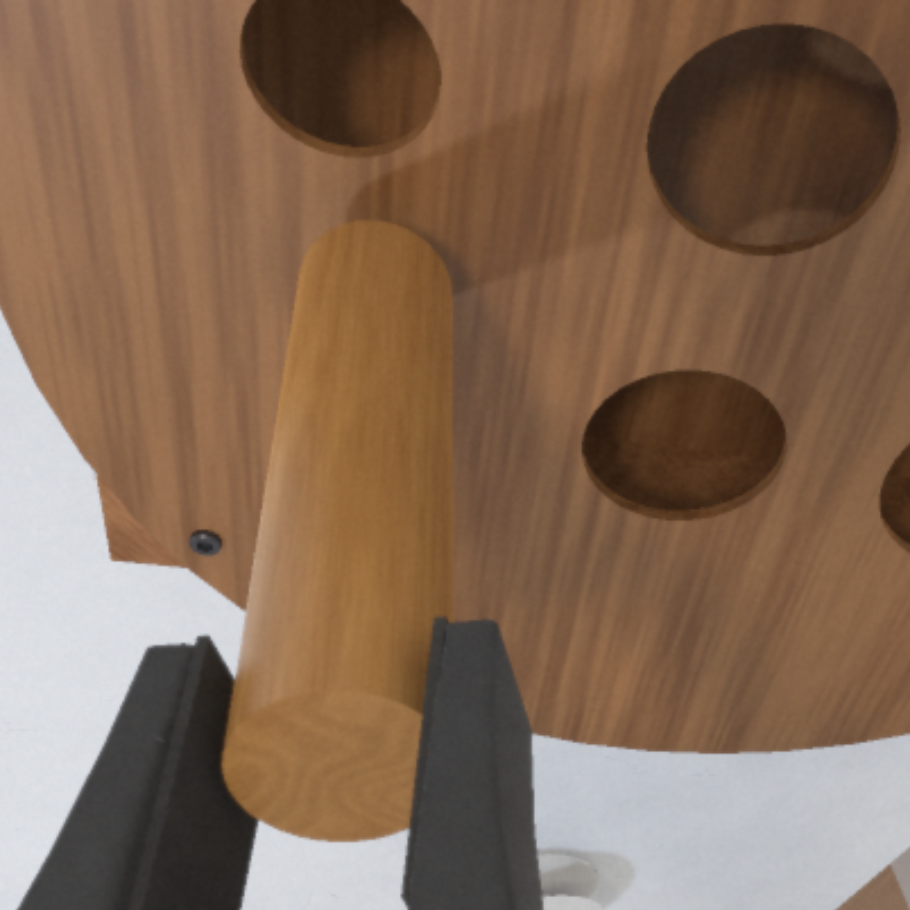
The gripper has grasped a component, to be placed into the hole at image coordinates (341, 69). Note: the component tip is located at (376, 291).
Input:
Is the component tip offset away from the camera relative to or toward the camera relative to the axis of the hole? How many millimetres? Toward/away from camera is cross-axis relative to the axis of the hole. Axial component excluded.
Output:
24.2 mm away
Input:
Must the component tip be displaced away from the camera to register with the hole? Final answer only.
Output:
No
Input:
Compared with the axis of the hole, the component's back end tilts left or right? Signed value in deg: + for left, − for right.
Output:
-1
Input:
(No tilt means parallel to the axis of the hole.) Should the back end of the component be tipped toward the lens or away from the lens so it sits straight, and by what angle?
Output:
Away from the lens, 10°
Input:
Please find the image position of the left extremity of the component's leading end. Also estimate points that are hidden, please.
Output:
(299, 274)
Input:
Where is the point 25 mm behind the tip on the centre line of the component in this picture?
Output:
(369, 391)
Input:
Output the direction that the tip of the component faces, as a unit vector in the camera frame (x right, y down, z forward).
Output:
[-0.14, -0.69, 0.71]
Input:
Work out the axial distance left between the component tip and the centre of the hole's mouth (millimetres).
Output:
10.3
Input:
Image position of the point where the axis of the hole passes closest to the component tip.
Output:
(333, 115)
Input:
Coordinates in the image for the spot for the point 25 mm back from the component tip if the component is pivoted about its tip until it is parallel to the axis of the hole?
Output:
(359, 417)
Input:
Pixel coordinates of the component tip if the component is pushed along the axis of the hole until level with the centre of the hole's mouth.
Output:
(382, 244)
